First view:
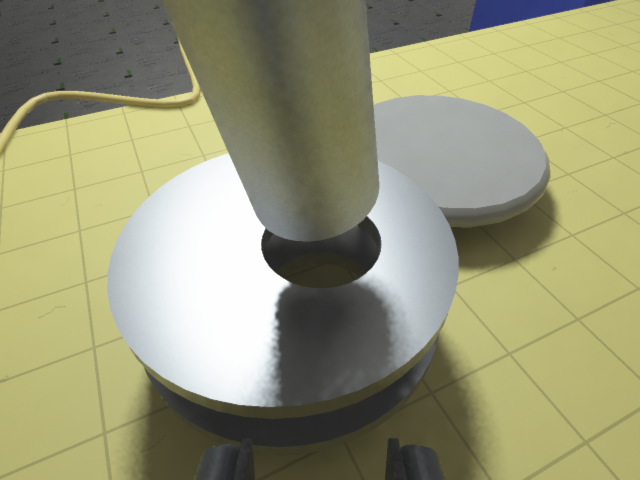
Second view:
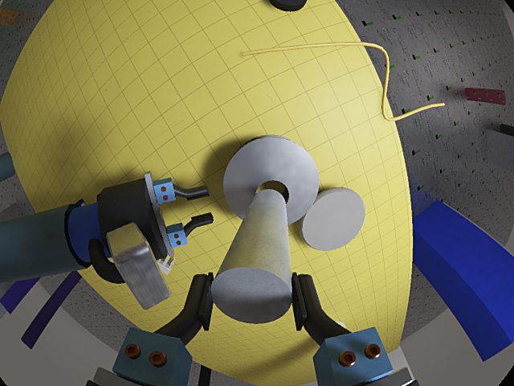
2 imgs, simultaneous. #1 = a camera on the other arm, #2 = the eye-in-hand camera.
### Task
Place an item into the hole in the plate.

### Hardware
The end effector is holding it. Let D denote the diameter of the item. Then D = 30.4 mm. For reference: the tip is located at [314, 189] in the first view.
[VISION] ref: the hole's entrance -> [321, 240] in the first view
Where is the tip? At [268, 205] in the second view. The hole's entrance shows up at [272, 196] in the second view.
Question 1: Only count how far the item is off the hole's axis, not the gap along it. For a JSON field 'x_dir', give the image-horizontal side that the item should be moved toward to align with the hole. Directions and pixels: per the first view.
right

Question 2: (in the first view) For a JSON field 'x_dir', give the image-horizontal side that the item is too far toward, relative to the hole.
left

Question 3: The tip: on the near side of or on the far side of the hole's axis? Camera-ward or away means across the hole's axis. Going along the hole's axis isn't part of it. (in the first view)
near side

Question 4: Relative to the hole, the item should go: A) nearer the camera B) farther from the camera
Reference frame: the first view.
B

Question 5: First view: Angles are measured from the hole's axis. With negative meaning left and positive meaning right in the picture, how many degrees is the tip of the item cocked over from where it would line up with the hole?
9°

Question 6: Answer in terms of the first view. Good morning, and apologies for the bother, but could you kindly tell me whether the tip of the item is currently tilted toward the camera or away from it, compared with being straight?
Away

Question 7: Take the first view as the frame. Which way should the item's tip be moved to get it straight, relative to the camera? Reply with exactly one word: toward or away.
toward
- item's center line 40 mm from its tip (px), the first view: [273, 22]
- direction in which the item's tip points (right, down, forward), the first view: [0.16, 0.59, 0.79]
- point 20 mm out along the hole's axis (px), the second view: [274, 205]
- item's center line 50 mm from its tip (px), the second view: [264, 229]
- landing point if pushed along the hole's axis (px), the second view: [266, 195]
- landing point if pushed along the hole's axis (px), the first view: [316, 254]
